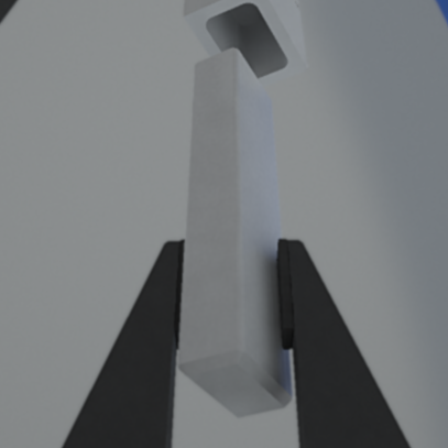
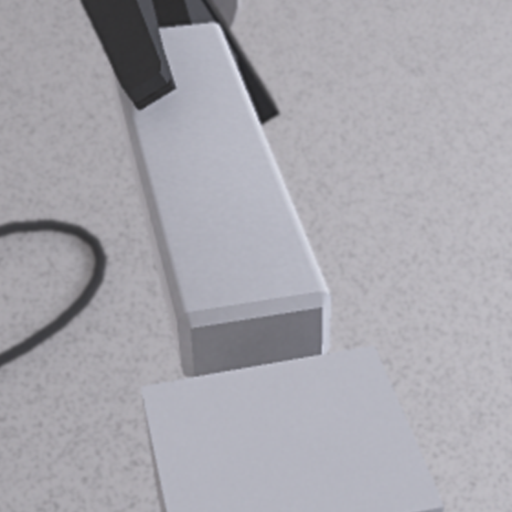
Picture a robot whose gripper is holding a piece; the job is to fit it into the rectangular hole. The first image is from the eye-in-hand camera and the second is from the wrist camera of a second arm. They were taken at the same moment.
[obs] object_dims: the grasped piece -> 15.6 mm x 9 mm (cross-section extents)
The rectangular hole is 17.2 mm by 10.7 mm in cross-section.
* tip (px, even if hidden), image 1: x=233, y=81
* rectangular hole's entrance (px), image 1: x=247, y=44
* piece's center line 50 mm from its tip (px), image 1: x=236, y=324
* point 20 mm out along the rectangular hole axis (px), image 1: x=250, y=115
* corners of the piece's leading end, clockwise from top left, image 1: x=200, y=62, x=233, y=49, x=265, y=98, x=234, y=110
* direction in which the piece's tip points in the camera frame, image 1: [0.00, -0.69, 0.72]
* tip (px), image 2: x=258, y=342
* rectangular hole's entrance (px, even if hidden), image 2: x=262, y=423
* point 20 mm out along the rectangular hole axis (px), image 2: x=222, y=294
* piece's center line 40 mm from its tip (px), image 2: x=188, y=130
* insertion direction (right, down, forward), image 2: [0.25, 0.70, -0.67]
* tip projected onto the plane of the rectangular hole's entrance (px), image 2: x=275, y=394
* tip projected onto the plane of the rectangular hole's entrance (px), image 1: x=233, y=56
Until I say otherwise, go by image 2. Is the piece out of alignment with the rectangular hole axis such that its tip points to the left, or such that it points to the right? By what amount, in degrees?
0.0°
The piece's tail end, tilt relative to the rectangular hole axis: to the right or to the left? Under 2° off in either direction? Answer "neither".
neither
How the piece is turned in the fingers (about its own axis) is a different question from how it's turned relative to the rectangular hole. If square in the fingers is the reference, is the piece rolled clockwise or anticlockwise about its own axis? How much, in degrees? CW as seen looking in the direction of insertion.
anticlockwise, 27.2°
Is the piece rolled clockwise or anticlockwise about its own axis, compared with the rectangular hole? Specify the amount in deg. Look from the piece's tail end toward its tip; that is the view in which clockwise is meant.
anticlockwise, 0.6°
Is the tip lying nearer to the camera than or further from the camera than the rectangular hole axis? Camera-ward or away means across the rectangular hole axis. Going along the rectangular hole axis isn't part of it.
nearer
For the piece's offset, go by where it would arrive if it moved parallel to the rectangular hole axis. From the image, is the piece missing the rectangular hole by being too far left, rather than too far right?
No
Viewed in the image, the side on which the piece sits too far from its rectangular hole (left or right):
Right
